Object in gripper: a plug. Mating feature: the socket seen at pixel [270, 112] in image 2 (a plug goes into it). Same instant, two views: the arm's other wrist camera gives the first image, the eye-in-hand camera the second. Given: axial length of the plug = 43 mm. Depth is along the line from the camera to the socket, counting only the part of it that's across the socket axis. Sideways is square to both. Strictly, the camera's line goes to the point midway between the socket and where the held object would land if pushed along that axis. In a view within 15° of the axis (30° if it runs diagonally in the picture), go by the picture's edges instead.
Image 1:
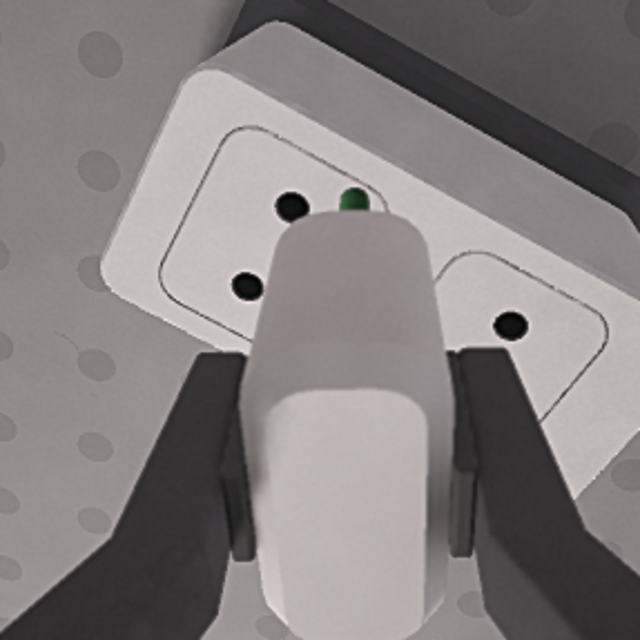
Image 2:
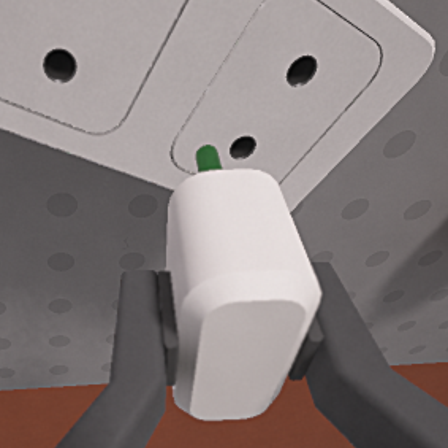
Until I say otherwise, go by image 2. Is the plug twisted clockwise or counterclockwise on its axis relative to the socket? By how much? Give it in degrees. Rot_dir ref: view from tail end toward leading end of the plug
counterclockwise, 30°
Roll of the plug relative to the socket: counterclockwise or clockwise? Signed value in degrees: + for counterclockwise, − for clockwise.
30
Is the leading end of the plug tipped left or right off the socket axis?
right
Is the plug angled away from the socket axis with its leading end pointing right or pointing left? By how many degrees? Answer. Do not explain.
right, 4°
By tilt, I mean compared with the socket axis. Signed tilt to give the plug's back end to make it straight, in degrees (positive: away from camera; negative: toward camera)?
+6°
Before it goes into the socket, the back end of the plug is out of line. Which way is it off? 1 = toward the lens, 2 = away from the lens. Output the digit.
1
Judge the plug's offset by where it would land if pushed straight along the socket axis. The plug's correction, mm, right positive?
19.6 mm
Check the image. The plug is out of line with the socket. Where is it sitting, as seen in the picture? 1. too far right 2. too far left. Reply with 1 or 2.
2
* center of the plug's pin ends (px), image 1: (356, 253)
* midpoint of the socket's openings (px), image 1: (269, 248)
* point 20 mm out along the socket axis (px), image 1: (235, 314)
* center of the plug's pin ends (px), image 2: (201, 194)
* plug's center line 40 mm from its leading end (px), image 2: (235, 352)
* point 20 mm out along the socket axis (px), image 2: (304, 168)
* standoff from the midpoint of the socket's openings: 14.6 mm
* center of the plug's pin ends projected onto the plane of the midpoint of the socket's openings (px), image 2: (187, 153)
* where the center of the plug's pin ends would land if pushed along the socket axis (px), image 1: (366, 211)
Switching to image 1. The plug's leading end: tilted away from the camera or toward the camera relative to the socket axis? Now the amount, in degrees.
toward, 1°
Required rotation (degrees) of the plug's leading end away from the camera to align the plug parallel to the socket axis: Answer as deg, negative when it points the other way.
1
